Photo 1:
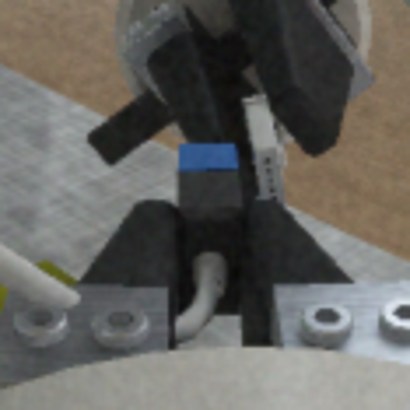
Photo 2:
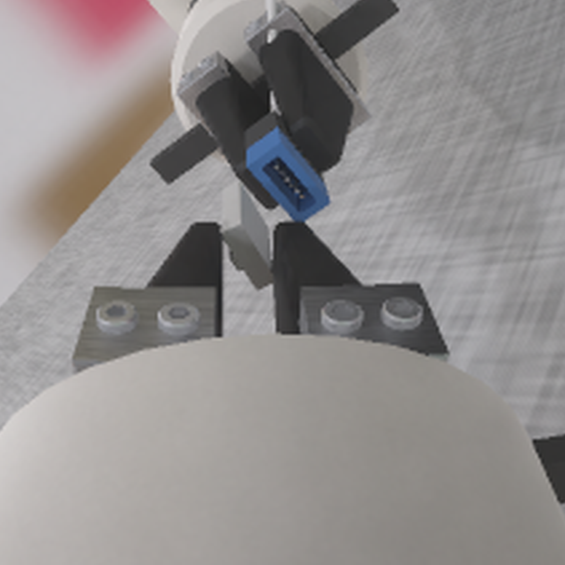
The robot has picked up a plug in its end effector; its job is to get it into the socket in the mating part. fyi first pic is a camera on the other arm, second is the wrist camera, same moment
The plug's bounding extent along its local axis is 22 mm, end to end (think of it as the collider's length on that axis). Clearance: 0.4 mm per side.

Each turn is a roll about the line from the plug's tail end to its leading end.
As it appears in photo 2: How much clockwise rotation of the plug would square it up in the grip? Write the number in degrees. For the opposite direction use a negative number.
28

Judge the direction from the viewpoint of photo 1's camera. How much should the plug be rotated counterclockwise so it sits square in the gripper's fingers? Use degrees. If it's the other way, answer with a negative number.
28

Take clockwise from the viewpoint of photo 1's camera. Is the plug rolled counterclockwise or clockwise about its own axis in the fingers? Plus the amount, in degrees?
28 degrees clockwise
